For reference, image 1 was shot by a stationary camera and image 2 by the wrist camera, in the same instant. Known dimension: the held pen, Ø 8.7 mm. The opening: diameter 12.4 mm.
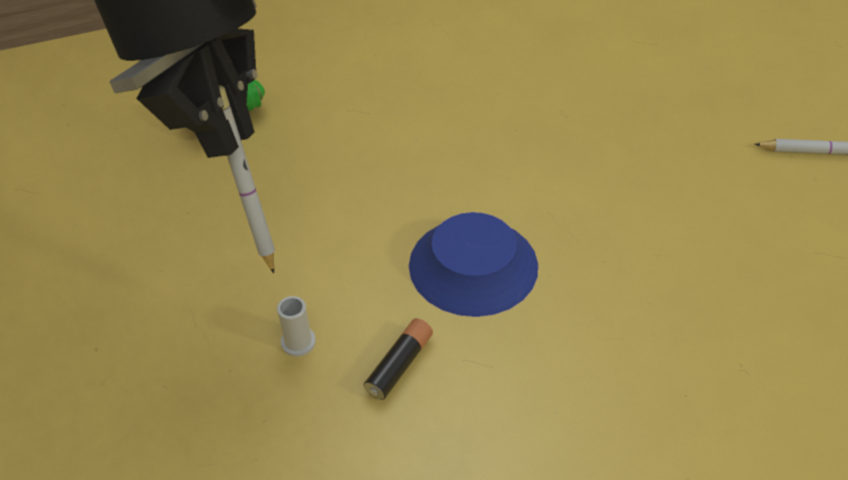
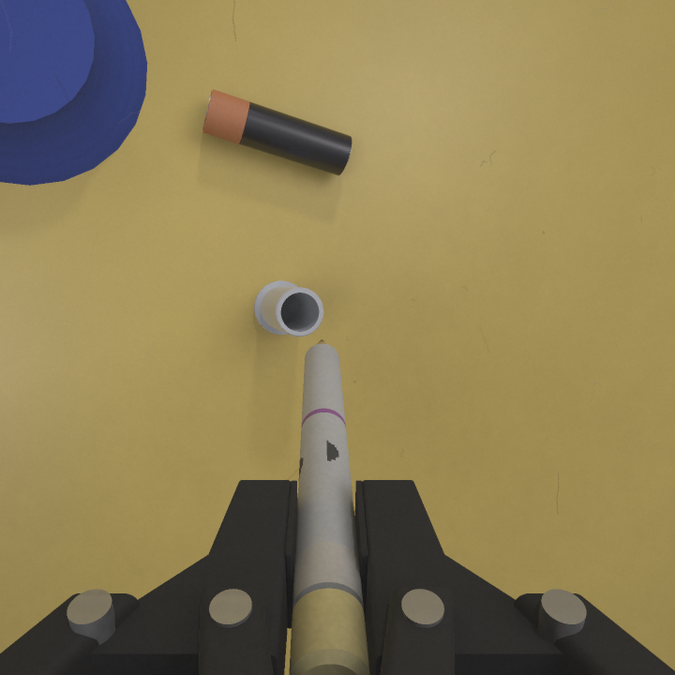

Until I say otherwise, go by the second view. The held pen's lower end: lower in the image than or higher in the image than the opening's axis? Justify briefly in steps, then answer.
Leading end at (321, 341), opening at (300, 312)
Gap along the axis ≈ 26.7 mm
Pushed straight in, it lands at (299, 332)
Its miss has a component of 20.4 px down in the image
Scale that way ≈ 3.16 px/mm
Offset = 20.4 / 3.16 = 6.5 mm
So: Lower

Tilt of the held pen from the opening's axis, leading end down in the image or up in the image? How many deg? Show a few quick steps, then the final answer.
Leading end at (321, 341)
50 mm back along its center line: (323, 432)
If it were straight, that would be at (388, 367)
The difference has a component of 64.8 px down in the image
At about 5.14 px/mm, that's 64.8 / 5.14 = 12.6 mm
Its back end leans asin(12.6 / 50) = 15° that way, so its leading end points up in the image
So: Up, 15°

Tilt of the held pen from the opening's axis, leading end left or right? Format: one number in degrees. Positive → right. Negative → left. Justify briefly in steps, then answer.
Leading end at (321, 341)
50 mm back along its center line: (323, 432)
If it were straight, that would be at (388, 367)
The difference has a component of 59.8 px left
At about 4.97 px/mm, that's 59.8 / 4.97 = 12.0 mm
Its back end leans asin(12.0 / 50) = 14° that way, so its leading end points right
So: 14

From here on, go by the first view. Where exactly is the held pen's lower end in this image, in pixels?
(273, 272)

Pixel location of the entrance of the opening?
(291, 307)

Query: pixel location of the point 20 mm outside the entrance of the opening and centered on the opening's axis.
(286, 283)

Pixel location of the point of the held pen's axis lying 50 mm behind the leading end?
(246, 189)

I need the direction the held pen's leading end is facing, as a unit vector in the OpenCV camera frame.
[0.19, 0.85, 0.49]

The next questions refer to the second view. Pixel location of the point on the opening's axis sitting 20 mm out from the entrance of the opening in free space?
(315, 315)

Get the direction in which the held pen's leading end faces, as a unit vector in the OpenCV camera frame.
[-0.02, -0.35, 0.94]

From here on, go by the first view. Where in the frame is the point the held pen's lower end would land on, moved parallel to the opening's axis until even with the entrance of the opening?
(280, 304)

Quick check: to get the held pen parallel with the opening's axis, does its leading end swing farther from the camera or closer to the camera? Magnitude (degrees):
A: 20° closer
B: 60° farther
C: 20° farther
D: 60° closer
C

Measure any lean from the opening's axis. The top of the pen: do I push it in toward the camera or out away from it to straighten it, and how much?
In toward the camera, 20 degrees
